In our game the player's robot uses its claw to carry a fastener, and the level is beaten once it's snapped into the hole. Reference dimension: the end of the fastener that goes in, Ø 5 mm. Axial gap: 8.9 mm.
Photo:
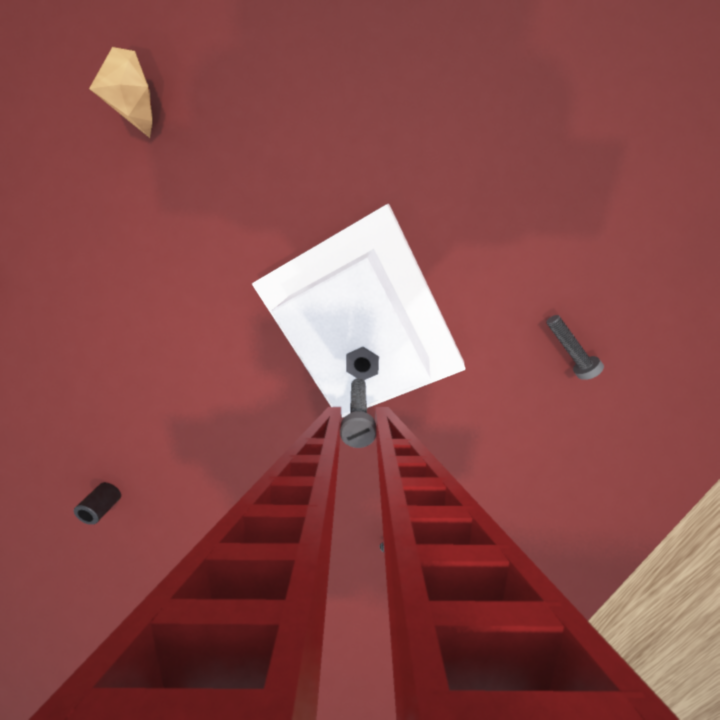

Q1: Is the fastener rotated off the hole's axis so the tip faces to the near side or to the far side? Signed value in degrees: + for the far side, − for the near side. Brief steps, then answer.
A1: Tip at [358, 384]
20 mm back along its center line: [358, 420]
If it were straight, that would be at [347, 419]
The difference has a component of 2.5 px to the near side
At about 3.02 px/mm, that's 2.5 / 3.02 = 0.8 mm
Its tail end leans asin(0.8 / 20) = 2° that way, so its tip points to the far side
Final answer: 2
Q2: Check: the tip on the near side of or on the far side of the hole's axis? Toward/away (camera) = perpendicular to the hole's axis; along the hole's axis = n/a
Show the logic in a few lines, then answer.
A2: Tip at [358, 384], hole at [362, 364]
Gap along the axis ≈ 8.9 mm
Pushed straight in, it lands at [362, 371]
Its miss has a component of 6.5 px to the far side
Scale that way ≈ 2.6 px/mm
Offset = 6.5 / 2.6 = 2.5 mm
Final answer: Far side
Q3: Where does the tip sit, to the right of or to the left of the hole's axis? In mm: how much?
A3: Right, 0.8 mm
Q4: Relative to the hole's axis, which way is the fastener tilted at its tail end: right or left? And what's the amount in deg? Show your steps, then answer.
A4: Tip at [358, 384]
20 mm back along its center line: [358, 420]
If it were straight, that would be at [347, 419]
The difference has a component of 10.3 px right
At about 3.68 px/mm, that's 10.3 / 3.68 = 2.8 mm
Its tail end leans asin(2.8 / 20) = 8° that way, so its tip points left
Final answer: Right, 8°
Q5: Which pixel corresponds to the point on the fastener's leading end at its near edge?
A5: [360, 377]
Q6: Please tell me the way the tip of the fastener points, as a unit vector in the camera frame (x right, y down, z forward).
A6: [0.00, -0.44, 0.90]
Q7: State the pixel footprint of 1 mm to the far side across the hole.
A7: 2.6
